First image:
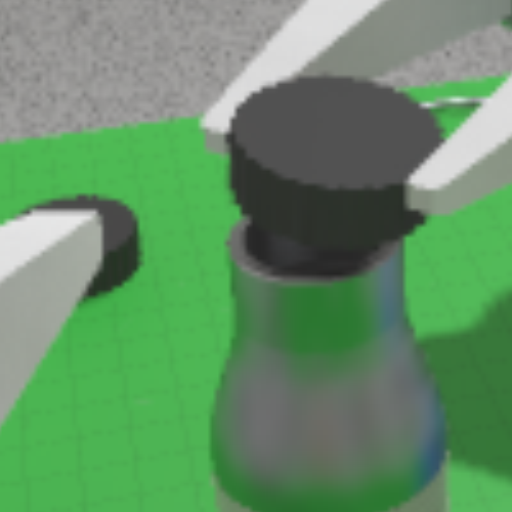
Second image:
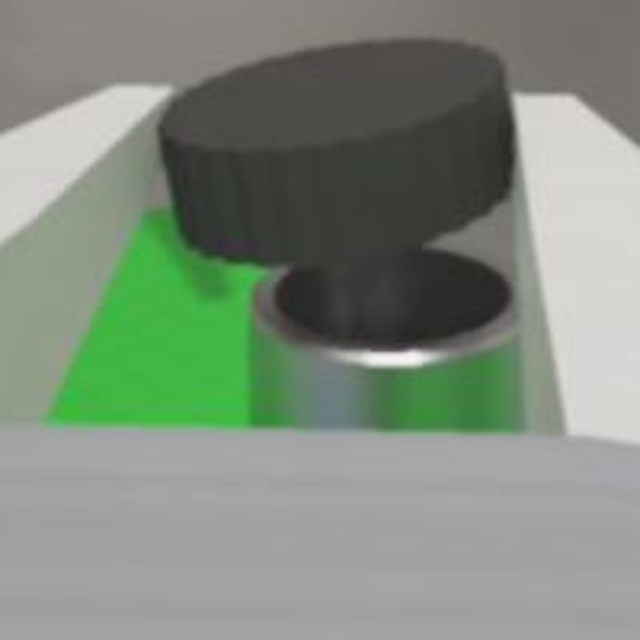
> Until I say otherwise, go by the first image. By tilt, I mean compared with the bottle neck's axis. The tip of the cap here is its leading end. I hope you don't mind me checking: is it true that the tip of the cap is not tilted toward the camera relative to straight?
Yes
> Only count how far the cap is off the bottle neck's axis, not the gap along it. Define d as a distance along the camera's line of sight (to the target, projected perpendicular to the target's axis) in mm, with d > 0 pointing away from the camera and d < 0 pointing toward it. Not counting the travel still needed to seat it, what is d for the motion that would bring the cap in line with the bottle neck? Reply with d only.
3.2
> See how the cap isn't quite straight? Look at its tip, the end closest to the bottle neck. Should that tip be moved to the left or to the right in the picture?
Right
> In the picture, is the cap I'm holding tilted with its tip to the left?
Yes
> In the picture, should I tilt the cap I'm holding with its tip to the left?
No
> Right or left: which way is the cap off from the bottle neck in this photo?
It's off to the right.
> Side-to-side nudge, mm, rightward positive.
-4.4 mm
